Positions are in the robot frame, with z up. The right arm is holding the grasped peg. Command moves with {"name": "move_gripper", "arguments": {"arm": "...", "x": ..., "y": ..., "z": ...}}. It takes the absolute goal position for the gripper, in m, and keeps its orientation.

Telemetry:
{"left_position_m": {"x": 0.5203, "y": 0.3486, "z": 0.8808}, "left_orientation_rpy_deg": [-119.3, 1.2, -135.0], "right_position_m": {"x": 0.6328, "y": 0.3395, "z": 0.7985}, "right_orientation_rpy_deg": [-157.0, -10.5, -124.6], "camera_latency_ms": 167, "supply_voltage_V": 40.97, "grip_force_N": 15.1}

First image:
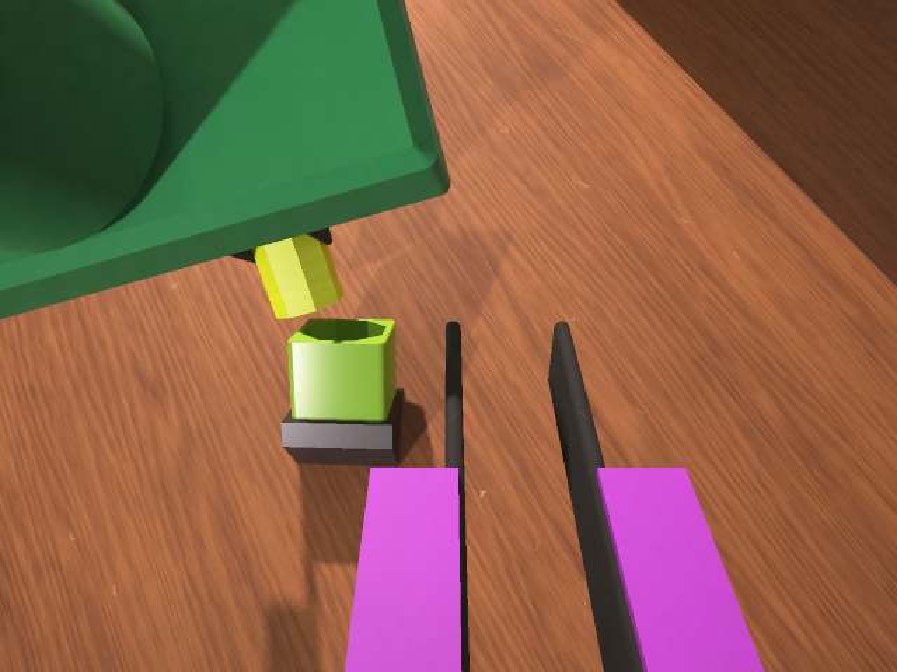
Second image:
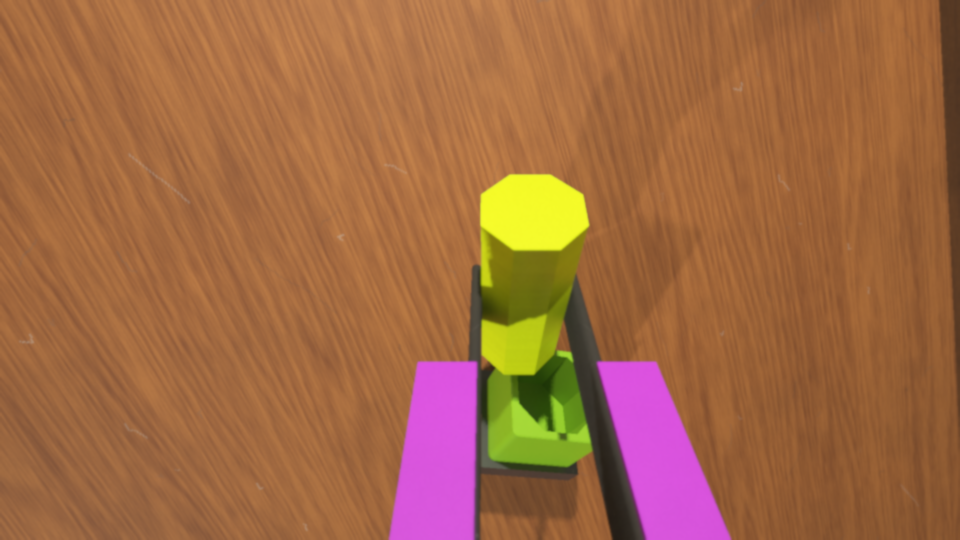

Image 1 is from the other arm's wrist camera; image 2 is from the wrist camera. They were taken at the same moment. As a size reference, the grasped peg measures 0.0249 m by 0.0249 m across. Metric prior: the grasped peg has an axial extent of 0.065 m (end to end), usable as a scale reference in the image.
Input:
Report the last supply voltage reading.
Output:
40.97 V

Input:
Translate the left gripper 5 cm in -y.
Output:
{"name": "move_gripper", "arguments": {"arm": "left", "x": 0.5203, "y": 0.2986, "z": 0.8808}}
